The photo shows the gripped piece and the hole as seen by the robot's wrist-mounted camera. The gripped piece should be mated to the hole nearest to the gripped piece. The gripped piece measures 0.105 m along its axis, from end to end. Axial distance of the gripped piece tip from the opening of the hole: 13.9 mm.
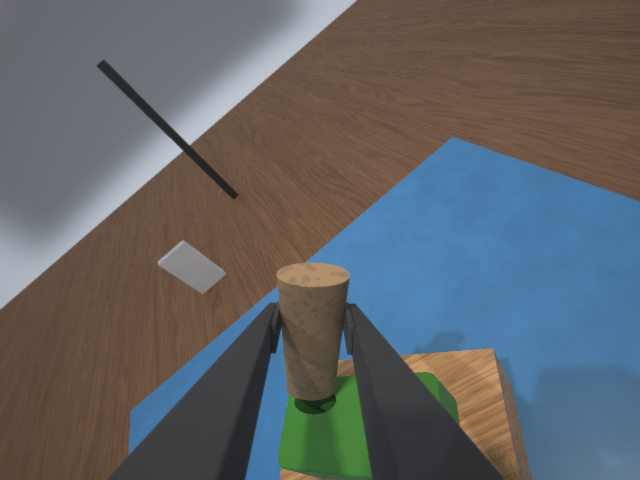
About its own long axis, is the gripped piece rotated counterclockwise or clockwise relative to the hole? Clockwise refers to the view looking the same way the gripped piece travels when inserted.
Counterclockwise
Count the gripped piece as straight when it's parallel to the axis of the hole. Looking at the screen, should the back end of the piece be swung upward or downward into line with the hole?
downward
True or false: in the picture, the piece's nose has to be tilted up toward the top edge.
True
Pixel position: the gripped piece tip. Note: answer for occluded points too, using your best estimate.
[310, 389]
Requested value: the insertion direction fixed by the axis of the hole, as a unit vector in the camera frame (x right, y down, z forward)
[0.51, 0.58, 0.63]
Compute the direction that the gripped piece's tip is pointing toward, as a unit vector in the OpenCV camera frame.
[-0.03, 0.74, 0.67]
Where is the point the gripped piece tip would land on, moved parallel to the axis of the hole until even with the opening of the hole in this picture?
[322, 396]
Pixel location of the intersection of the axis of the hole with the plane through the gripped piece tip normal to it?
[302, 394]
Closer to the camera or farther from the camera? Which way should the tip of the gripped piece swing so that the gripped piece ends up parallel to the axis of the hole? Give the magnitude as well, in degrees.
26 degrees closer
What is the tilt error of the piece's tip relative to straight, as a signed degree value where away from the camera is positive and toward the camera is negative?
+26°
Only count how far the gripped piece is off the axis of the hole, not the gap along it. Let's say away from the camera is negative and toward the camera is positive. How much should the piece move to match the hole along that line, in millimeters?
-4.1 mm
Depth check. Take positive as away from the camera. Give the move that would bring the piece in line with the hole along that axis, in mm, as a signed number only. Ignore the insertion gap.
+4.1
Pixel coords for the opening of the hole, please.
[314, 400]
